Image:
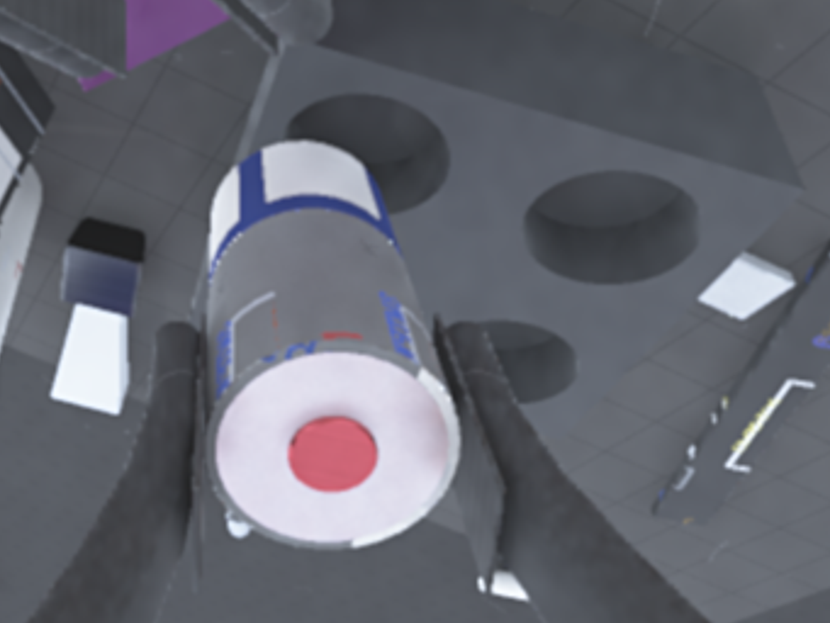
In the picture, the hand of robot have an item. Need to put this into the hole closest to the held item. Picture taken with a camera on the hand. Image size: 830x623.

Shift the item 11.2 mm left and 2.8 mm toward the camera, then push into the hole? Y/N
No. That move goes the wrong way. Tilt the item's rear end 9 degrees left and 21 degrees away from the camera, pivoting on its tip. Shift the item 11.2 mm right and 2.8 mm toward the camera. Then slide it straight in.
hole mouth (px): (363, 158)
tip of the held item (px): (297, 219)
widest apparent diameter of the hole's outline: 171 px
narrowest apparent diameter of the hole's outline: 121 px
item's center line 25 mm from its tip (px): (308, 293)
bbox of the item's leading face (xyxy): [212, 141, 383, 293]
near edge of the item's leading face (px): (301, 140)
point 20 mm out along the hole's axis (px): (356, 234)
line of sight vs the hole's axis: 44 degrees
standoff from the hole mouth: 16.2 mm
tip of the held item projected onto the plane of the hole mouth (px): (307, 160)
